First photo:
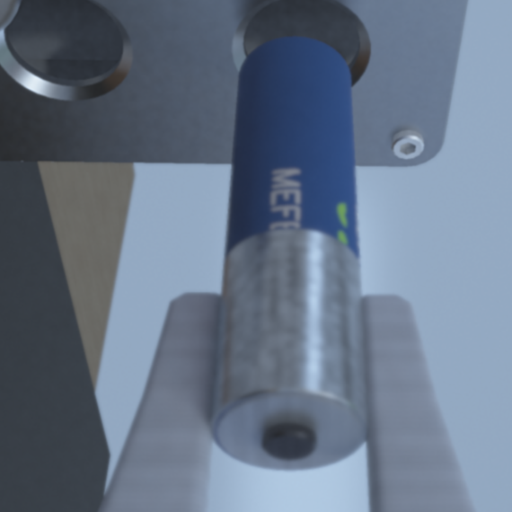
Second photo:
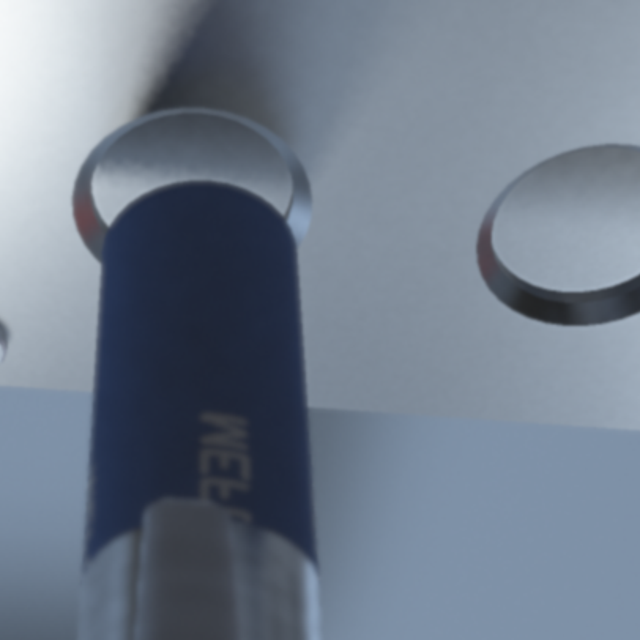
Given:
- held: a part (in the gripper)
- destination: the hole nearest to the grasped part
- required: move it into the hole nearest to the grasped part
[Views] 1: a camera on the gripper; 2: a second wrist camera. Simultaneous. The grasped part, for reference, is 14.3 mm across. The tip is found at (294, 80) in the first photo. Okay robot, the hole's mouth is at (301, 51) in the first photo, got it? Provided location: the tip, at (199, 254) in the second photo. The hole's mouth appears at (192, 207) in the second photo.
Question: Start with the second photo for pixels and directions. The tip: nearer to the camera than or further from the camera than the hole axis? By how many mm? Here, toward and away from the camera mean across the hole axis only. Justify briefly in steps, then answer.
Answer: The second photo: tip at (199, 254), hole at (192, 207)
The first photo: tip at (294, 80), hole at (301, 51)
Let g be the gap along the axis, d the offset away from the second photo's camera, and s the offset to the right in the second photo
s ≈ 0.6 mm
In the second photo it looks 3.4 mm out along the axis: 0.62 g + 0.78 d = 3.4
In the first photo it looks -0.8 mm across the axis (right is positive): 1.0 d - 0.09 s = -0.8
Solving: g = 6.4 mm, d = -0.7 mm
Final answer: 0.7 mm nearer
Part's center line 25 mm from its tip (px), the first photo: (292, 227)
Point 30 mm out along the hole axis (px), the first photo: (300, 219)
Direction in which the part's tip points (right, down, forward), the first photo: [-0.01, -0.71, 0.71]
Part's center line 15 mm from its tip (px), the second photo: (200, 399)
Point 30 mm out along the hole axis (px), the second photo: (191, 503)
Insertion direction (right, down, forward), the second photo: [-0.01, -0.71, 0.71]
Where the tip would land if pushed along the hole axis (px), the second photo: (199, 199)
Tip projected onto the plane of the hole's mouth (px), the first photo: (295, 48)

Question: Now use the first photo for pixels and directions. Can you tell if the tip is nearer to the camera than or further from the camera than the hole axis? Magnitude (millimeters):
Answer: 0.5 mm nearer

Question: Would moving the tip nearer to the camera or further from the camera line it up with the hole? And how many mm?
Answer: 0.5 mm further
